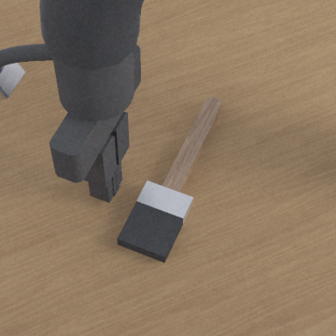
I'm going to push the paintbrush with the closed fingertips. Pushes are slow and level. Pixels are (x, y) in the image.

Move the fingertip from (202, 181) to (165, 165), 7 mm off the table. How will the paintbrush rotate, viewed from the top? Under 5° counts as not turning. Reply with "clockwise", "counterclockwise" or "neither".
counterclockwise

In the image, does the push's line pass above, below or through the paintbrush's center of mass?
Above it

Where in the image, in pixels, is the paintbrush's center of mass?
(171, 188)
